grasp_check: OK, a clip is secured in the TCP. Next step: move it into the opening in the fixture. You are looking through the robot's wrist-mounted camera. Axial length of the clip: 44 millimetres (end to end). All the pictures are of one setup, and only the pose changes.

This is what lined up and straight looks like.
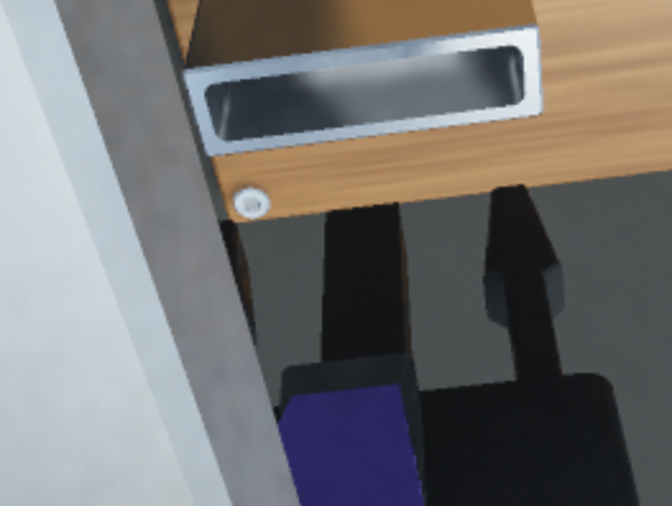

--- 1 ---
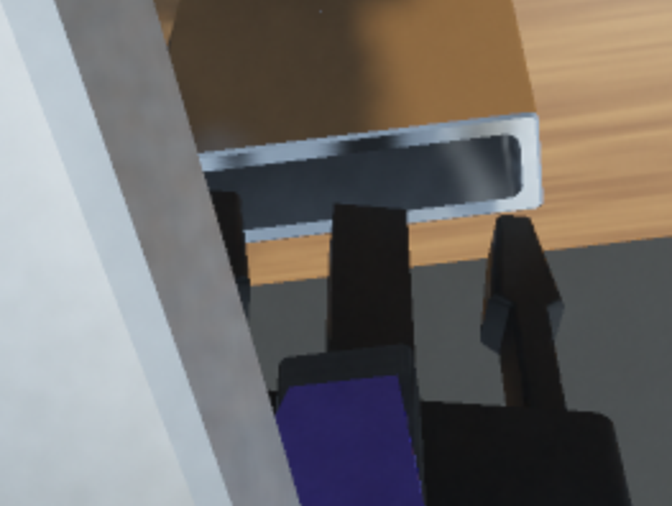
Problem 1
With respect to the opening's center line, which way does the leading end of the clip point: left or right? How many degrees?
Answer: 0°

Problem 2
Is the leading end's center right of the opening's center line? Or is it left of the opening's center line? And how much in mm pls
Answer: Right, 2 mm

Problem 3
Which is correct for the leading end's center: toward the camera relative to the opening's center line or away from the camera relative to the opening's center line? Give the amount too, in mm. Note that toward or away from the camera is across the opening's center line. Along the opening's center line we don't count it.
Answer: 0 mm

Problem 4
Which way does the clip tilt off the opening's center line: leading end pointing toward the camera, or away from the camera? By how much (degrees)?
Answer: 0°
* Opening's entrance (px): (343, 187)
